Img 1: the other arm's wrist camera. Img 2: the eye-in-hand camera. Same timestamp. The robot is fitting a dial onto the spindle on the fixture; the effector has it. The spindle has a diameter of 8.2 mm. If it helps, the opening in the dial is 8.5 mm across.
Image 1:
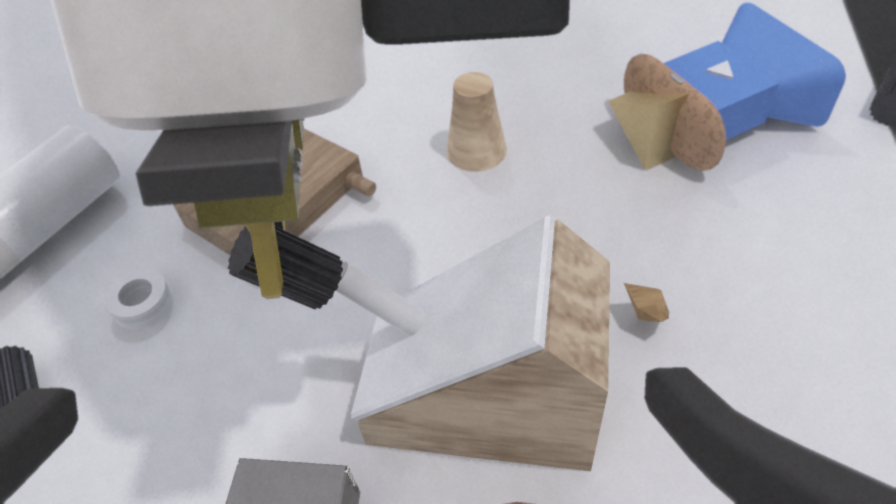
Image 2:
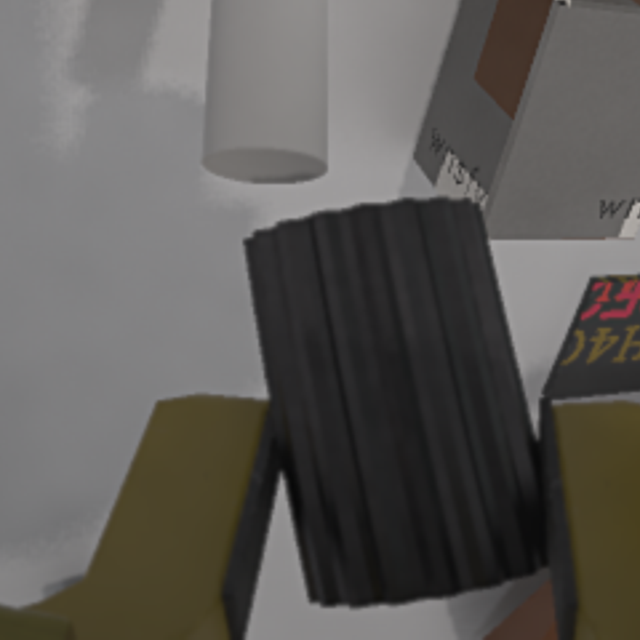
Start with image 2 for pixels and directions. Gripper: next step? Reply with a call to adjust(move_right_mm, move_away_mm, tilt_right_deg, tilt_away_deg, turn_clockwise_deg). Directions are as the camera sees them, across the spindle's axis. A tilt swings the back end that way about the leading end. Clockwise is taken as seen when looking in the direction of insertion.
adjust(-6.2, -0.3, -9, -3, 0)
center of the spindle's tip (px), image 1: (338, 274)
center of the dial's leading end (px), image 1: (325, 282)
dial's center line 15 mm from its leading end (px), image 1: (275, 259)
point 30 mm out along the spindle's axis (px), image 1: (241, 214)
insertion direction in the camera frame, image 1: [0.73, 0.51, 0.46]
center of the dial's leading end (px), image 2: (362, 227)
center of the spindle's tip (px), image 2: (264, 167)
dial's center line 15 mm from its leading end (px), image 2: (408, 453)
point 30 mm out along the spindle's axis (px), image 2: (267, 630)
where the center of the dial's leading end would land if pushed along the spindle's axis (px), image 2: (361, 170)
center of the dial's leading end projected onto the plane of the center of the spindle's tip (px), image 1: (337, 289)
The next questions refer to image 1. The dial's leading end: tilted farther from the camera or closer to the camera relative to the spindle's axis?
farther
